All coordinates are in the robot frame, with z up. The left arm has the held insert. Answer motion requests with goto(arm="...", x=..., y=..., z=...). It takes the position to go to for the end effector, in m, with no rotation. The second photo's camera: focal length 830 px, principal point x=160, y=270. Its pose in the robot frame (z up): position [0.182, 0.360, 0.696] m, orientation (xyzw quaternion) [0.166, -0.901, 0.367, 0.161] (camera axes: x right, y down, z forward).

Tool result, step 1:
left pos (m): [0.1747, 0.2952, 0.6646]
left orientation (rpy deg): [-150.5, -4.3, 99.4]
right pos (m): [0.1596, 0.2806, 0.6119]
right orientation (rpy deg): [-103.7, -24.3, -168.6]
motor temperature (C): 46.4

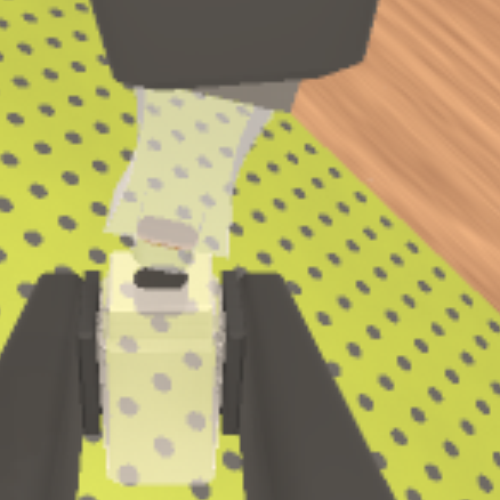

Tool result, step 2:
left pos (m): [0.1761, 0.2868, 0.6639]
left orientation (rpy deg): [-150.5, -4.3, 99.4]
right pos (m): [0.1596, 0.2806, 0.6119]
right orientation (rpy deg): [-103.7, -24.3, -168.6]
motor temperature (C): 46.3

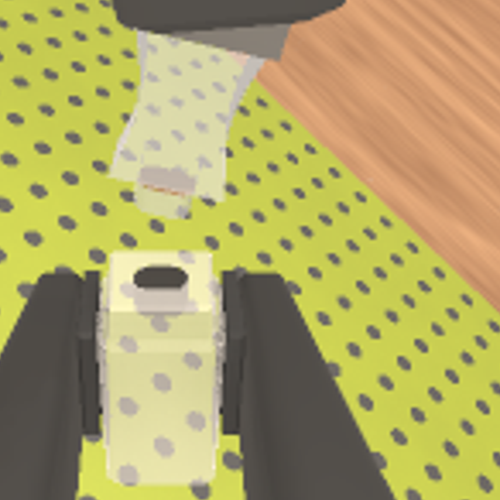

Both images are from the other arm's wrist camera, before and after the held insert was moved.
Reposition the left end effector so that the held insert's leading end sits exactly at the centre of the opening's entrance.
goto(arm="left", x=0.1707, y=0.2835, z=0.6508)

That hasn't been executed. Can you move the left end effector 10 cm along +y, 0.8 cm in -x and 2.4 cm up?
goto(arm="left", x=0.1681, y=0.3868, z=0.6879)
